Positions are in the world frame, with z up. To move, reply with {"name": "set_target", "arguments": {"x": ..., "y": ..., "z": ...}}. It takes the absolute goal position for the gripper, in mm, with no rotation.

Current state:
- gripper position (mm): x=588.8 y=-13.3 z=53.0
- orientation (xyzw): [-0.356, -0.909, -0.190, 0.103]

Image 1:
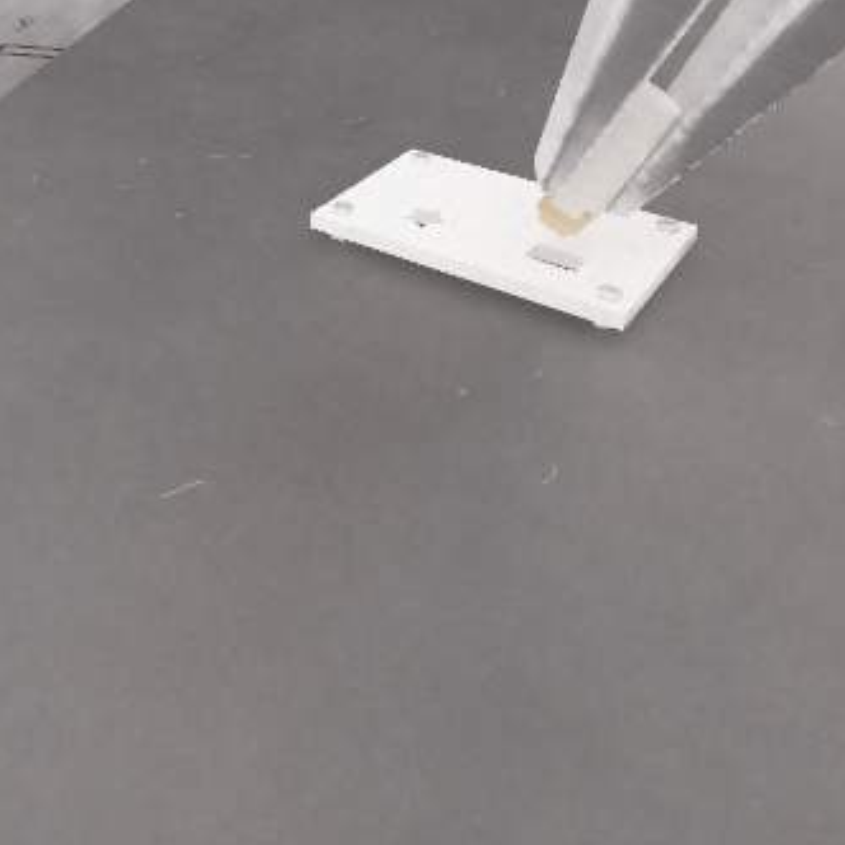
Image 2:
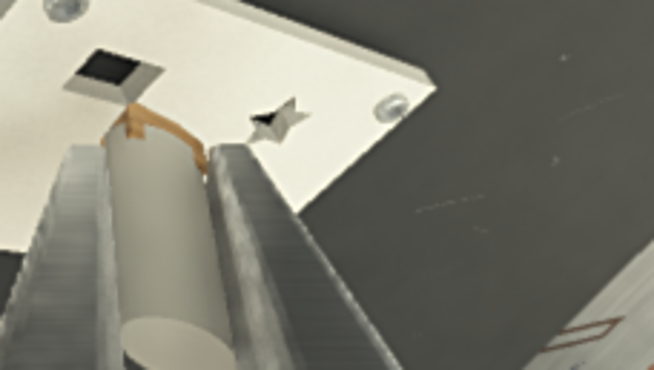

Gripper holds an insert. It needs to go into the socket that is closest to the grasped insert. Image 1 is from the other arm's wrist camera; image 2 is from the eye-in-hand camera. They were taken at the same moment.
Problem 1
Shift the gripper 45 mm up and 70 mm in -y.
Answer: {"name": "set_target", "arguments": {"x": 588.8, "y": -83.3, "z": 98.0}}

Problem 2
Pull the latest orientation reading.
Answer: [-0.356, -0.909, -0.190, 0.103]
